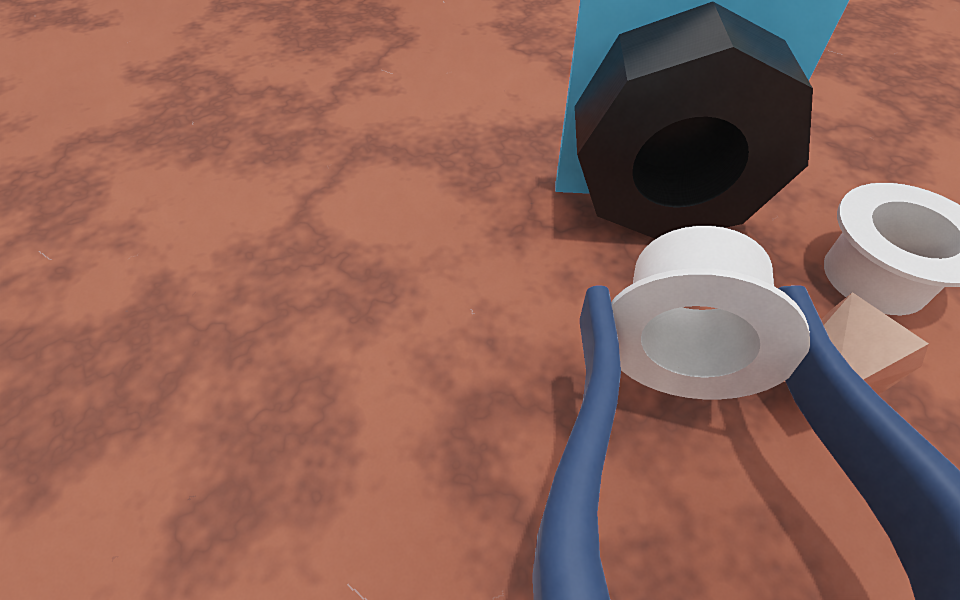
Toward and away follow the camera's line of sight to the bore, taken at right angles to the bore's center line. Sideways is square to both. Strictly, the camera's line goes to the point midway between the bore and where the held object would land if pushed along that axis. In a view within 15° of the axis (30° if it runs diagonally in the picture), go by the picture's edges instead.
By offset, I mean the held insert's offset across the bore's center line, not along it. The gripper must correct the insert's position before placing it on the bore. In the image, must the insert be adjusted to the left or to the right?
To the right
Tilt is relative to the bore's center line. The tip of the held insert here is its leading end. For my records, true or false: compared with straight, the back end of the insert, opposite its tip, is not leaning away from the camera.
True
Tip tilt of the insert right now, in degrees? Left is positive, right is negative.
-9°
